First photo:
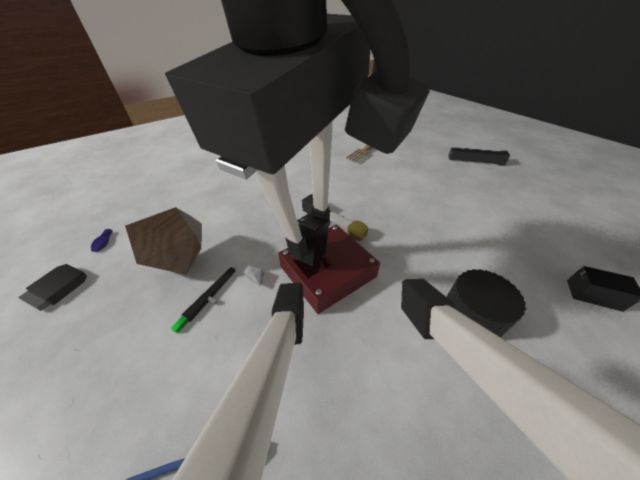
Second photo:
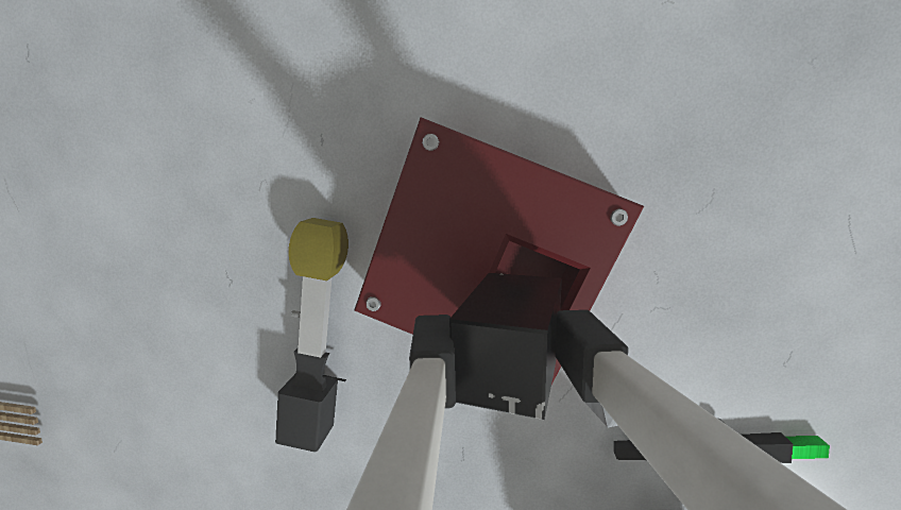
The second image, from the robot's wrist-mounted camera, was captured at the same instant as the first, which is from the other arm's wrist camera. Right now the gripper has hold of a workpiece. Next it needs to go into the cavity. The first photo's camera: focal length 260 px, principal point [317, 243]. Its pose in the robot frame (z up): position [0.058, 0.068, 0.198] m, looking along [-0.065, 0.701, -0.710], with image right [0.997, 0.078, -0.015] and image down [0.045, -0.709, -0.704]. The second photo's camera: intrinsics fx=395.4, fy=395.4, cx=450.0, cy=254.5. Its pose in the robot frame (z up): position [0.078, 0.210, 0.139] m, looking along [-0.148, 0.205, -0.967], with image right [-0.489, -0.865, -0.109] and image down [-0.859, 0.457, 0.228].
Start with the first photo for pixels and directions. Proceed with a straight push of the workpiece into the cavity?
No. Tilt the workpiece's back end 6° left and 12° toward the camera, pivoting on its leading end. Turn it 23° clockwise, as seen from its back end. Shift the workpiece 2.8 mm right and 4.3 mm toward the camera. Then guide it straight in.
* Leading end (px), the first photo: [309, 256]
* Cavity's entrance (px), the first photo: [312, 261]
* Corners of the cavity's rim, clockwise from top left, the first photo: [294, 259], [315, 248], [330, 264], [308, 276]
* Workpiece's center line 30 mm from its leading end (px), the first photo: [311, 227]
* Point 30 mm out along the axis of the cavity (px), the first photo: [311, 237]
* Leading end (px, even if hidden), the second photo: [523, 308]
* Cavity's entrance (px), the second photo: [529, 290]
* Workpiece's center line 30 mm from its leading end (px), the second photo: [502, 356]
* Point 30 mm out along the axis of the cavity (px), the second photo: [540, 331]
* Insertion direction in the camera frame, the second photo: [0.11, -0.23, 0.97]
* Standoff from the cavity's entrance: 2.8 mm
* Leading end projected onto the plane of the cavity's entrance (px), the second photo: [523, 305]
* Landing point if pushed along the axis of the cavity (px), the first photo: [309, 258]
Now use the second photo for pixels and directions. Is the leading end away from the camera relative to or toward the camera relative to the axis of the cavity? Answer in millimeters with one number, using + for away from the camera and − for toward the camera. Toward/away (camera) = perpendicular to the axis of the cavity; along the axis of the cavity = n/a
4.2
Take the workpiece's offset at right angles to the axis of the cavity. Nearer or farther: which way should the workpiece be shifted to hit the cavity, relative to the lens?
Nearer
